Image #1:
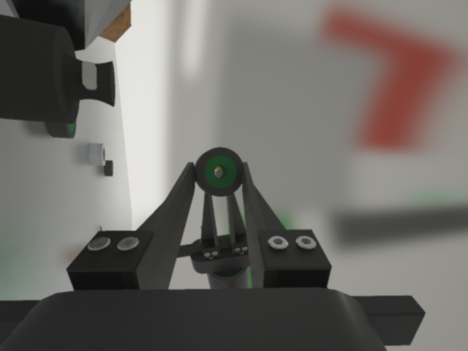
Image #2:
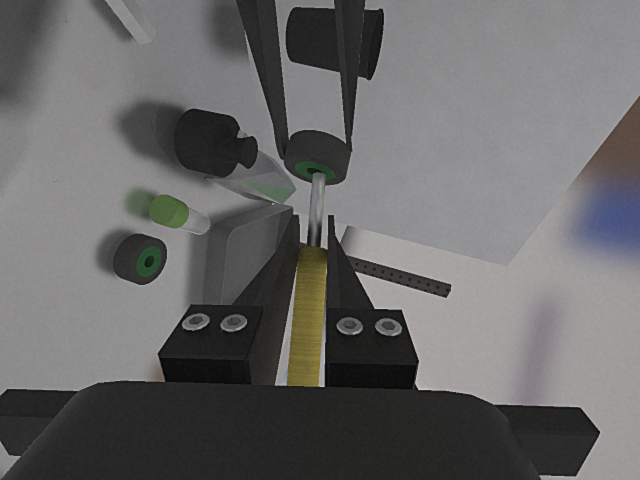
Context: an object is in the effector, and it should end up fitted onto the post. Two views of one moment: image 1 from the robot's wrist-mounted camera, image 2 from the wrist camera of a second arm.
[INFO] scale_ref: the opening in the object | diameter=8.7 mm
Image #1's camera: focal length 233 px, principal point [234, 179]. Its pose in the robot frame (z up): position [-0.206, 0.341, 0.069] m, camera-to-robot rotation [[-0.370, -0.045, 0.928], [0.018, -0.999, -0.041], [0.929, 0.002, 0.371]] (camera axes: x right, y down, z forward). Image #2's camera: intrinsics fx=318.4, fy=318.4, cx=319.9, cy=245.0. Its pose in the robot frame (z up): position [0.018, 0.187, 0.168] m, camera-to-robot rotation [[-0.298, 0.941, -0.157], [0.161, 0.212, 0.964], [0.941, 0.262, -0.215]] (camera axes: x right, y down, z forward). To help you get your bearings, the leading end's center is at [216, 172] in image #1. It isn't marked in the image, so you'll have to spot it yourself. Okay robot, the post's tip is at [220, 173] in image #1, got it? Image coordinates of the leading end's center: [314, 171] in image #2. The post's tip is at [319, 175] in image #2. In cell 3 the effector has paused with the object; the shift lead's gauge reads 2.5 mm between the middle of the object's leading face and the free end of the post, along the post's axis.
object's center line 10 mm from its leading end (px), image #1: [219, 172]
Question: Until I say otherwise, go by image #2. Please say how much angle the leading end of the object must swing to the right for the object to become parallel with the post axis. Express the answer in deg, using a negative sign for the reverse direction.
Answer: +8
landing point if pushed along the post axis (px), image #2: [313, 176]
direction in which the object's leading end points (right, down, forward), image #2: [-0.22, 0.95, -0.20]
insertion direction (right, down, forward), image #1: [-0.15, -0.04, 0.99]
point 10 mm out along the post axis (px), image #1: [221, 173]
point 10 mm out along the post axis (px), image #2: [320, 157]
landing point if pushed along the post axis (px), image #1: [216, 172]
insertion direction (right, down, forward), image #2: [-0.07, 0.98, -0.20]
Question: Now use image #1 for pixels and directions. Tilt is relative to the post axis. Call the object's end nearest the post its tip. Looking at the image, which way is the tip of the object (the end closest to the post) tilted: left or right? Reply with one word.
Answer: left
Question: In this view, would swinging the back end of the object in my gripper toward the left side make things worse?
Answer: No
